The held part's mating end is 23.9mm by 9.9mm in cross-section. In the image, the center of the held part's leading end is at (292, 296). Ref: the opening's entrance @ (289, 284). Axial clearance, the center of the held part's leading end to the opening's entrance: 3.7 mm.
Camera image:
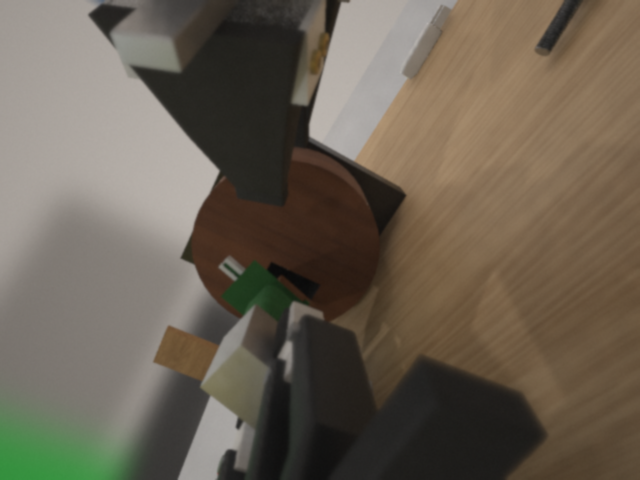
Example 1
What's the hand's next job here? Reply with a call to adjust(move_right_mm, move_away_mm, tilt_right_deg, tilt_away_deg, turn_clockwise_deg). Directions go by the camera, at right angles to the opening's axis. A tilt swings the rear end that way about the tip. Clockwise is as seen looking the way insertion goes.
adjust(-1.8, -4.8, 1, 12, -15)
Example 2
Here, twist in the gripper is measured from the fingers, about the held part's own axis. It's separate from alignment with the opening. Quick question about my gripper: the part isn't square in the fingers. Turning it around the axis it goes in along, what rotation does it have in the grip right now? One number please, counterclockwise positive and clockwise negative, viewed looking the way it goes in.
-18°
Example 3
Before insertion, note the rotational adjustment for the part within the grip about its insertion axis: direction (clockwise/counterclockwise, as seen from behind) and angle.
Counterclockwise, 18°
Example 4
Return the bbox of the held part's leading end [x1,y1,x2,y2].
[269, 275, 315, 316]
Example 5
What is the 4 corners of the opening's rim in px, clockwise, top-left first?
(271, 262), (319, 285), (307, 304), (260, 283)
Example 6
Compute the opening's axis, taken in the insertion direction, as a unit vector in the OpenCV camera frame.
[-0.02, -0.40, 0.92]
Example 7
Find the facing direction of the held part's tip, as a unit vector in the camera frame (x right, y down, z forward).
[-0.03, -0.20, 0.98]
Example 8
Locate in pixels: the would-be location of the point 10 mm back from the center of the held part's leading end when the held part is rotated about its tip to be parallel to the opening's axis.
(291, 307)
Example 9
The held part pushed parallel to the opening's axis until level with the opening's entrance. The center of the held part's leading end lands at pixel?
(292, 292)
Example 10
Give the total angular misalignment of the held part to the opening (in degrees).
12°
